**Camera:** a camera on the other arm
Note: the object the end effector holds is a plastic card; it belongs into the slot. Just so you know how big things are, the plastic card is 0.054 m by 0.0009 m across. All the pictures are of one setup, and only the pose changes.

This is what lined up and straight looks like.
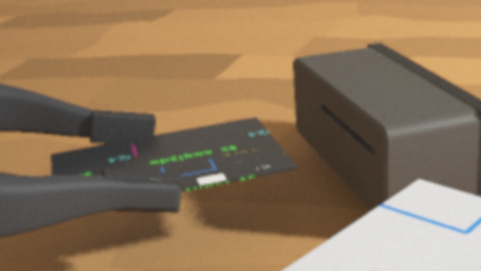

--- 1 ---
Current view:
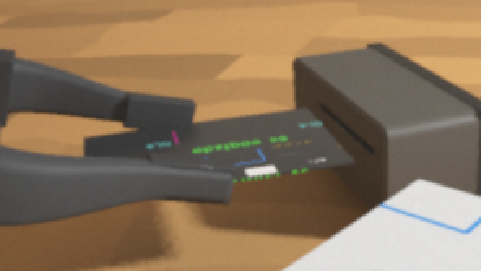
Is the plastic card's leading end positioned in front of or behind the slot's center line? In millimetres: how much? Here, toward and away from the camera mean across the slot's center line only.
In front, 25 mm

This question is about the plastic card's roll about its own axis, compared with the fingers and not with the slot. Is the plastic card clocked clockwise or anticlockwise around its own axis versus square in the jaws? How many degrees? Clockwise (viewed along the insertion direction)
0°

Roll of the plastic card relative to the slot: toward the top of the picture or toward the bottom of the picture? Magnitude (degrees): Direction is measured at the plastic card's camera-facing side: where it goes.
0°
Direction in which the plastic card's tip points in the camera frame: [0.92, -0.14, 0.37]
